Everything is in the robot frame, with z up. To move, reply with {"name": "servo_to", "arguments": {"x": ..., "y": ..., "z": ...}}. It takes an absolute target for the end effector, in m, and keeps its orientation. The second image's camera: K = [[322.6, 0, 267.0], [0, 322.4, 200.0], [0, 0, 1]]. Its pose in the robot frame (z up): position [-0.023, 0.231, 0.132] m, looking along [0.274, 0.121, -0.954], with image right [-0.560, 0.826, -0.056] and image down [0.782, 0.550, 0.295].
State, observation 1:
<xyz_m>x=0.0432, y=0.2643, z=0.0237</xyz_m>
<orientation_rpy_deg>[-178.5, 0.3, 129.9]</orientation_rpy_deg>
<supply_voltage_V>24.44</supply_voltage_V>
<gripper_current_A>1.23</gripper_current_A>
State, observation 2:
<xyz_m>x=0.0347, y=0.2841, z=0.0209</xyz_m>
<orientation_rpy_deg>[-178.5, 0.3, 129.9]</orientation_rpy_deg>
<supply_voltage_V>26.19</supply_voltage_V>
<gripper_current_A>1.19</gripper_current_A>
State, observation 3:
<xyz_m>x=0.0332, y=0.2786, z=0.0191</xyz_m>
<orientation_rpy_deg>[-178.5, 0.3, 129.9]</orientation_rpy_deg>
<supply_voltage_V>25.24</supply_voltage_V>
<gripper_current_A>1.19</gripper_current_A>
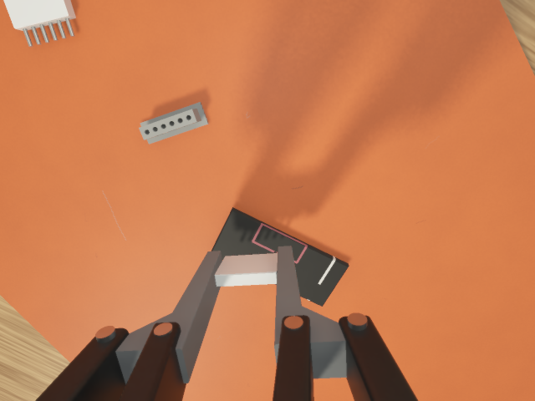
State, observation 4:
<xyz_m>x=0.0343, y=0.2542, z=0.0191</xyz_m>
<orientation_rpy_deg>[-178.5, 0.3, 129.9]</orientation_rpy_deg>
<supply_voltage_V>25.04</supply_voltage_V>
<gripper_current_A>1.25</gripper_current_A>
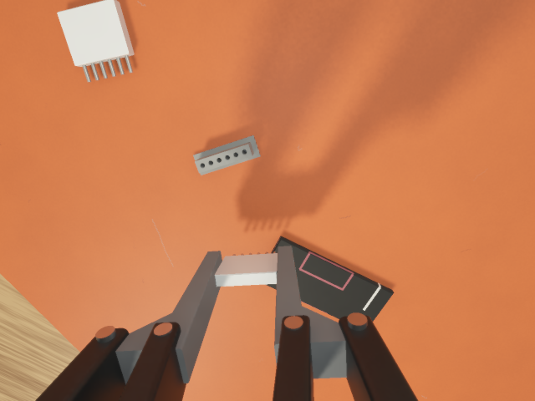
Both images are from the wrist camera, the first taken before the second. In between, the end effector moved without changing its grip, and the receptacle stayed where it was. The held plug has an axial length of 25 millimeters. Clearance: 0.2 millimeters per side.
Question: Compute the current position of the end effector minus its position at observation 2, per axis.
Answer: x=-0.0004, y=-0.0299, z=-0.0018

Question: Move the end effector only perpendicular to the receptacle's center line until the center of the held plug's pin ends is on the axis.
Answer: {"name": "servo_to", "arguments": {"x": 0.0075, "y": 0.2218, "z": 0.0191}}

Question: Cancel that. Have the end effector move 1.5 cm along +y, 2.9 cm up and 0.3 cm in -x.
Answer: {"name": "servo_to", "arguments": {"x": 0.0313, "y": 0.2692, "z": 0.0481}}
